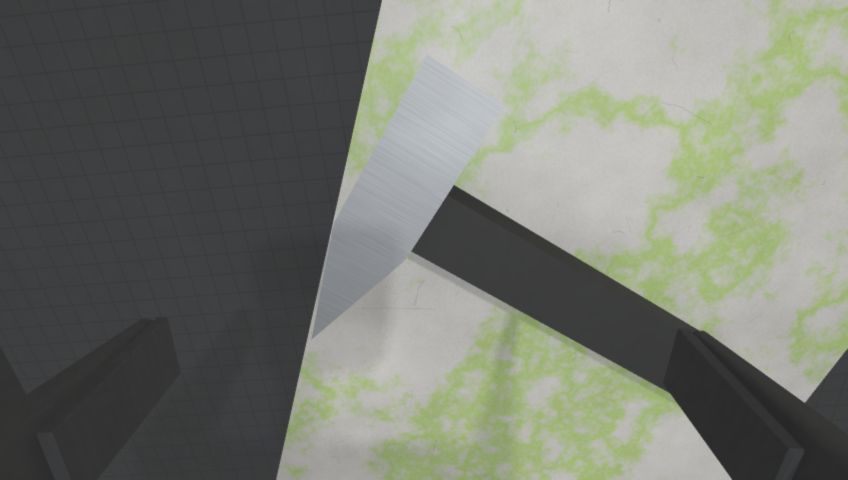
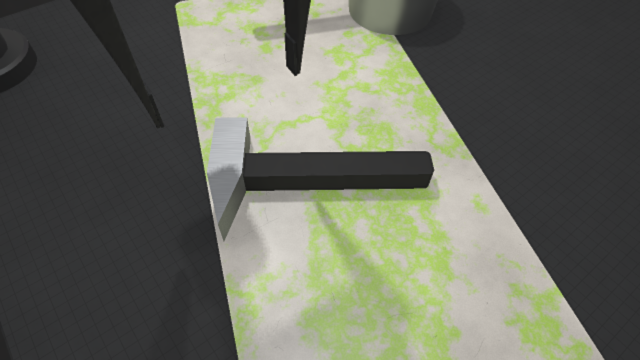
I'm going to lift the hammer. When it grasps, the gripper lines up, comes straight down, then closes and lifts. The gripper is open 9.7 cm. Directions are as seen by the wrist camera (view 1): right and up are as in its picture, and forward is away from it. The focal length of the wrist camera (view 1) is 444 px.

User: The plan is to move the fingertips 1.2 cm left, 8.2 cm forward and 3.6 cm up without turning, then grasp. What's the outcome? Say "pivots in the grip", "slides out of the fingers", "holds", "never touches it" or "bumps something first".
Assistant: holds

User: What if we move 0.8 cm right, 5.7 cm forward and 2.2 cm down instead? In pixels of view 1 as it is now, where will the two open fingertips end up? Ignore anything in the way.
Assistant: [297, 372] and [595, 379]
